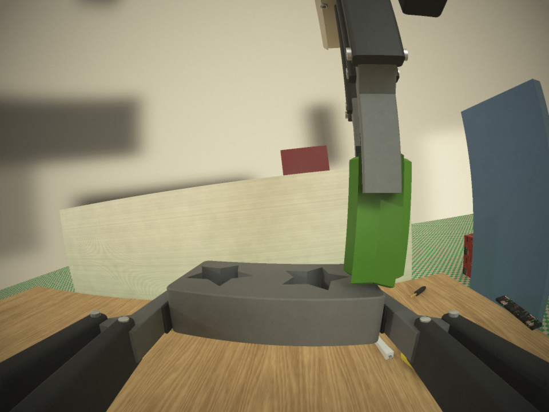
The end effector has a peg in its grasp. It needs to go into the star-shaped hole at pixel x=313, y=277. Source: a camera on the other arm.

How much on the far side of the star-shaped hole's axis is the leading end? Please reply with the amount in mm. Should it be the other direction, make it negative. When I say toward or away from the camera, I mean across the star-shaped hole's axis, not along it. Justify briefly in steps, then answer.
Leading end at (372, 278), star-shaped hole at (313, 277)
Gap along the axis ≈ 3.4 mm
Pushed straight in, it lands at (372, 285)
Its miss has a component of 6.3 px closer to the camera
Scale that way ≈ 0.7 px/mm
Offset = 6.3 / 0.7 = 9.0 mm
Answer: -9.0
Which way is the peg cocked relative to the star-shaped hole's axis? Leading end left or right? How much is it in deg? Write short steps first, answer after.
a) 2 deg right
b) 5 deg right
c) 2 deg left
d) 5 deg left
Leading end at (372, 278)
30 mm back along its center line: (379, 212)
If it were straight, that would be at (376, 212)
The difference has a component of 2.6 px right
At about 2.21 px/mm, that's 2.6 / 2.21 = 1.2 mm
Its back end leans asin(1.2 / 30) = 2° that way, so its leading end points left
Answer: c
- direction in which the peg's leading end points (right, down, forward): [-0.03, 1.00, 0.05]
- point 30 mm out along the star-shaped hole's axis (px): (314, 217)
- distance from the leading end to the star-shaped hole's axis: 30.1 mm
